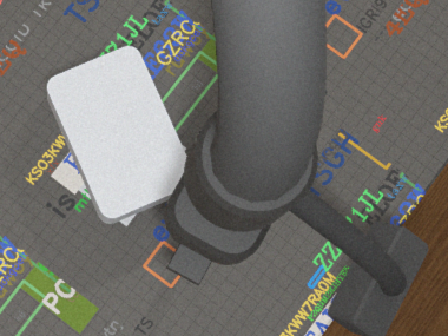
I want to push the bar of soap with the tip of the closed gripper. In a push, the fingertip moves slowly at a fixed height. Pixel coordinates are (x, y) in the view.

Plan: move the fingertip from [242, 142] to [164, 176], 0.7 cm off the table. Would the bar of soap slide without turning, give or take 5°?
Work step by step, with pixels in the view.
In the view, it goes mostly left.
The center of mass is at [119, 135].
The push's line passes below the center of mass.
Pushing left, below the center of mass, turns it clockwise.
Answer: No.
